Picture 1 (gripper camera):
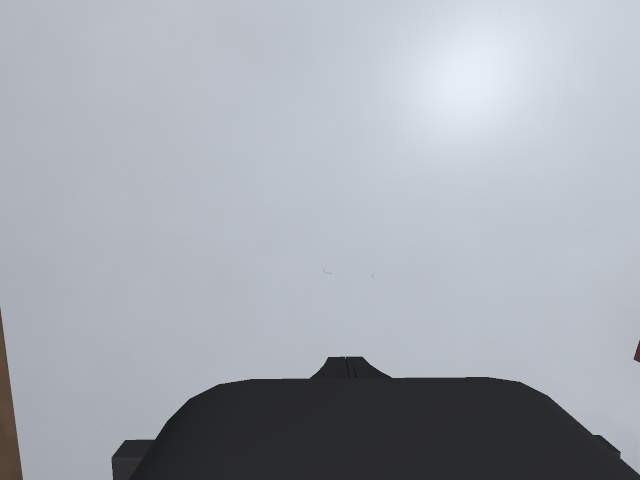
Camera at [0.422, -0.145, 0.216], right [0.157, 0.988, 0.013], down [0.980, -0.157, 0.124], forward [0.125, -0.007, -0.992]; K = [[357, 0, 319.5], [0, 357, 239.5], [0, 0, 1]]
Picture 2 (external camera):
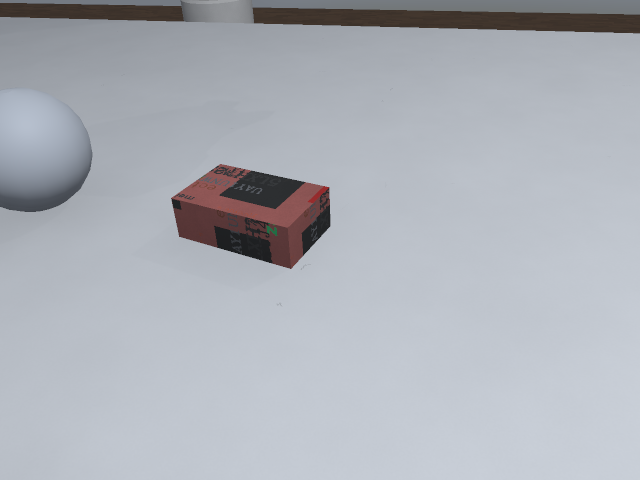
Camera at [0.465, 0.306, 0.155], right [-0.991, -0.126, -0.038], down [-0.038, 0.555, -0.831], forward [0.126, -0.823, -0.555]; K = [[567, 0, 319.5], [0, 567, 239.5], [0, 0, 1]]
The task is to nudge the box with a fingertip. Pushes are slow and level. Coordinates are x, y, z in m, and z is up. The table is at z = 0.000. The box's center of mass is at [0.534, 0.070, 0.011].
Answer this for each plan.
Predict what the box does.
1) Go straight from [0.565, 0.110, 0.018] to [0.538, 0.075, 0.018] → It slides along with almost no turn.
